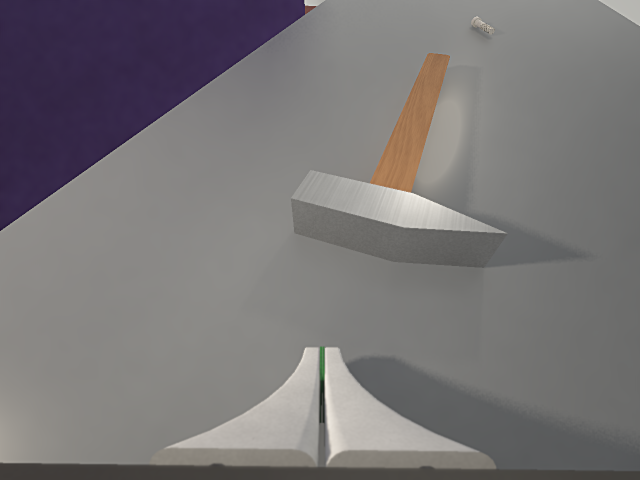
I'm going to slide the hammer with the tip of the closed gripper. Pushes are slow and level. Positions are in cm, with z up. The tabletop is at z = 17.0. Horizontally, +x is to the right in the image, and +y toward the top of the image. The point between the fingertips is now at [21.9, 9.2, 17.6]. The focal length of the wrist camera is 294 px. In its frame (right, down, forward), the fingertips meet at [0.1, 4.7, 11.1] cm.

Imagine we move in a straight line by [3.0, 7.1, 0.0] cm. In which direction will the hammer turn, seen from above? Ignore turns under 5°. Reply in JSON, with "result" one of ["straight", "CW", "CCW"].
{"result": "straight"}

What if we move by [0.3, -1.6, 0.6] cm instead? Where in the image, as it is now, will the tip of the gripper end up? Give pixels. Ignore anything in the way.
[331, 409]

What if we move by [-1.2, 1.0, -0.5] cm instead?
[292, 344]
